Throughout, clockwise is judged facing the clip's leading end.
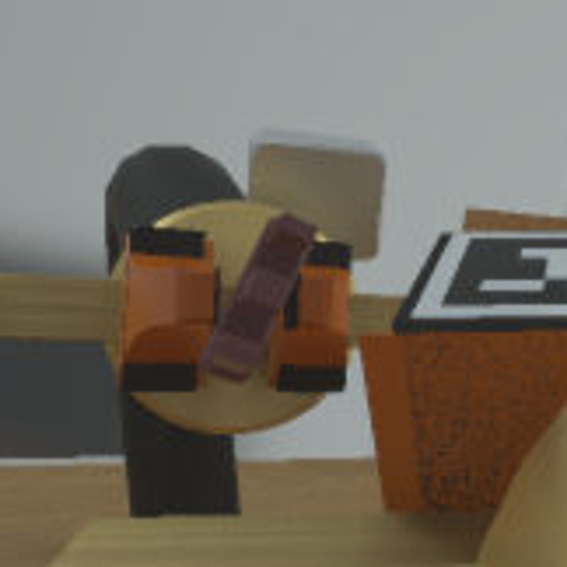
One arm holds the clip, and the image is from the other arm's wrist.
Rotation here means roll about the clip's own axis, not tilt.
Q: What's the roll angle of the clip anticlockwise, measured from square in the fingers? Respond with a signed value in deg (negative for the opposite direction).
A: -21
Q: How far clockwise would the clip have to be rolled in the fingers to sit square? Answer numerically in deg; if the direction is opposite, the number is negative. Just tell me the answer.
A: -21
